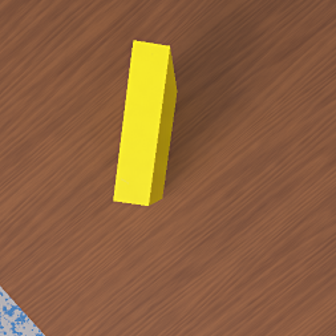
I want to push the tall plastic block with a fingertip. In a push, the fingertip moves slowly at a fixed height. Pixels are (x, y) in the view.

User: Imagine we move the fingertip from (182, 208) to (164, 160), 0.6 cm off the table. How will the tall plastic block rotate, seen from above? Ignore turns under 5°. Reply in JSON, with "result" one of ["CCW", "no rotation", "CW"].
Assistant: {"result": "CW"}
